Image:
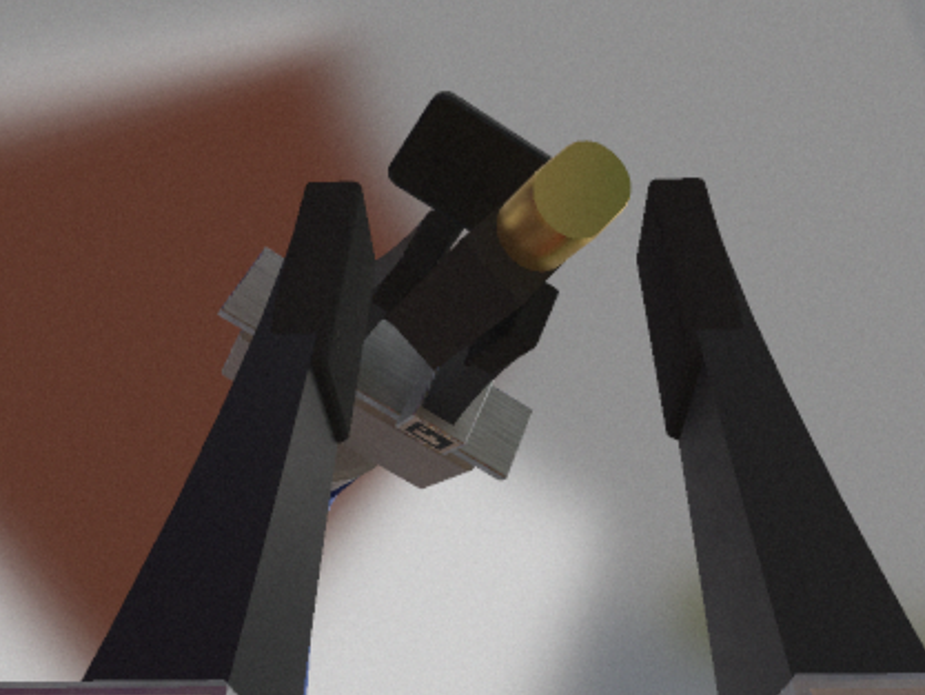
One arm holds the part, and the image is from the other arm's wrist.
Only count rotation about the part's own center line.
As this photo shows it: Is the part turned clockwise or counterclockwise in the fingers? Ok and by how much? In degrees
18° clockwise
